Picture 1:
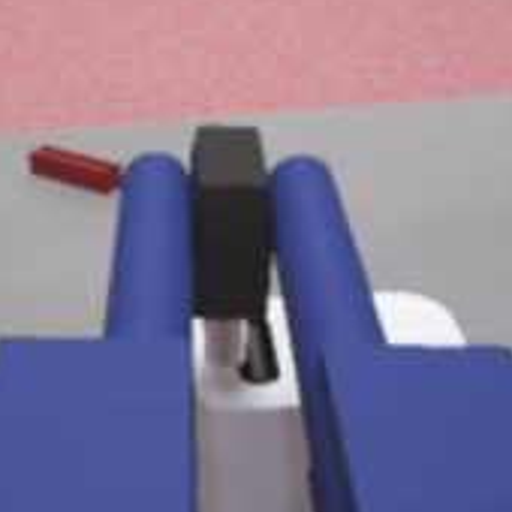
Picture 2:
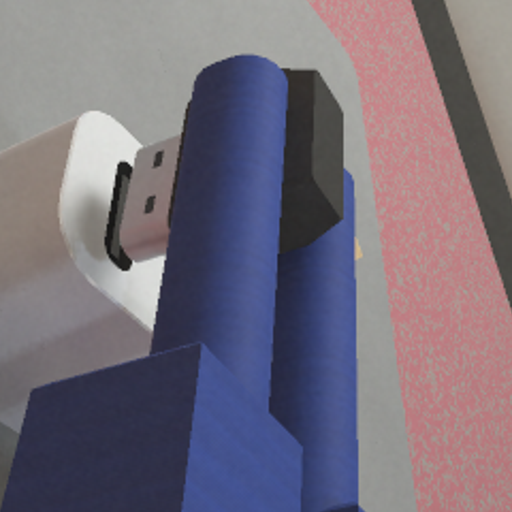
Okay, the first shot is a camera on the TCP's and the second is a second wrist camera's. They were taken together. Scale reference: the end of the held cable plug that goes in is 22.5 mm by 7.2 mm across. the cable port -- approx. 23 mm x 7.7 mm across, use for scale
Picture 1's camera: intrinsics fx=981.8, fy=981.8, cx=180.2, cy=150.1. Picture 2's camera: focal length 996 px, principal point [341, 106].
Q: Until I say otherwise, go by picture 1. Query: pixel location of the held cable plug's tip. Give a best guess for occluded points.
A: [222, 329]
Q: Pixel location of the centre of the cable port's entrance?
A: [255, 348]
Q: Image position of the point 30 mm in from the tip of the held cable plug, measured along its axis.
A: [229, 177]
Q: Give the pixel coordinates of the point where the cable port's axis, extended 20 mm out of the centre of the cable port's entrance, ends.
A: [254, 254]
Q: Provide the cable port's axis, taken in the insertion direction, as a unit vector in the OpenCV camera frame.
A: [0.04, 0.93, 0.37]
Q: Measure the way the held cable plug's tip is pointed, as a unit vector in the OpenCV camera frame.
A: [-0.02, 0.92, 0.40]
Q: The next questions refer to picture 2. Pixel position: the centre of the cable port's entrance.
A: [124, 214]
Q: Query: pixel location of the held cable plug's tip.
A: [139, 204]
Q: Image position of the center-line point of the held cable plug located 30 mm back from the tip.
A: [303, 150]
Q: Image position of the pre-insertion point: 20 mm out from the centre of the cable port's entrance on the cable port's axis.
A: [221, 173]
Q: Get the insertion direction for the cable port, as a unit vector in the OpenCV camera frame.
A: [-0.88, 0.37, 0.30]
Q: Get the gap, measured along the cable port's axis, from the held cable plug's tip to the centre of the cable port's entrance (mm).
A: 8.6 mm
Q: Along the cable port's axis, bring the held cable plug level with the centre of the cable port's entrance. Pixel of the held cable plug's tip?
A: [96, 221]
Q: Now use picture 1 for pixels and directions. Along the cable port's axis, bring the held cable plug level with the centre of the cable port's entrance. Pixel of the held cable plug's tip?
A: [223, 370]
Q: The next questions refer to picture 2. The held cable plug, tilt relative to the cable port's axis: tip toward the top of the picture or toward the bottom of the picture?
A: up
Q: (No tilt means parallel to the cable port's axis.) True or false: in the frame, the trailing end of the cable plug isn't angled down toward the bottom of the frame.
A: False
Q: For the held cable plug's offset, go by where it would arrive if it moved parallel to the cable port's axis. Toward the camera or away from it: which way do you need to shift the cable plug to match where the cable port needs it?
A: Away
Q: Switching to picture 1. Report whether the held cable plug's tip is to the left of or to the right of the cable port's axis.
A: left
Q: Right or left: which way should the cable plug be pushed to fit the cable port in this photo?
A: It should be pushed to the right.
